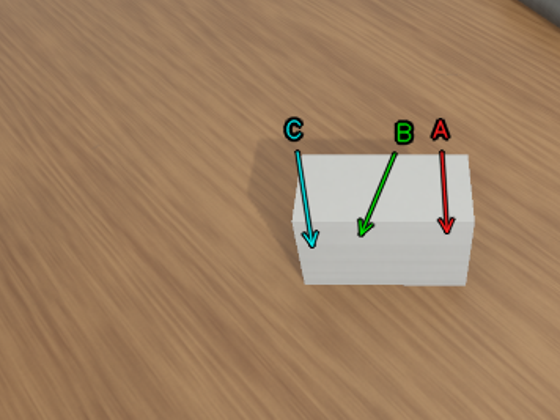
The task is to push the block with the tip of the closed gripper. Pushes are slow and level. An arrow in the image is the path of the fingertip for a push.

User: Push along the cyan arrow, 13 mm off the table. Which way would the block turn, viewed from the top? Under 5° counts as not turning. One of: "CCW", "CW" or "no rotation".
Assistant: CCW
